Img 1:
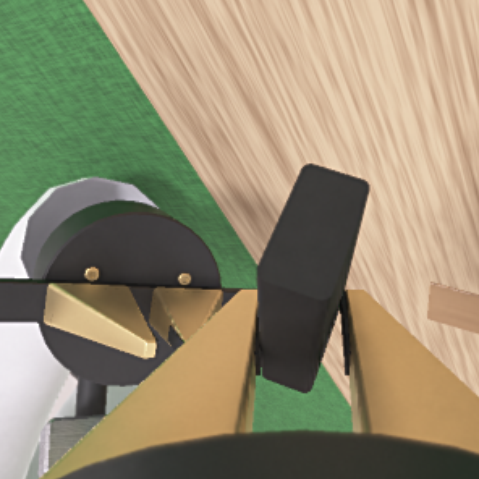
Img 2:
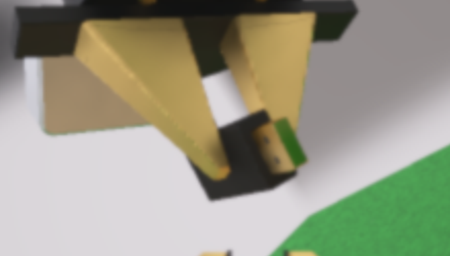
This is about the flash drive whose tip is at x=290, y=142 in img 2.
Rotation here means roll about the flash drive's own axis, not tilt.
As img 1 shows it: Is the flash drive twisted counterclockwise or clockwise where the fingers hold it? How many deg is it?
Clockwise, 20°
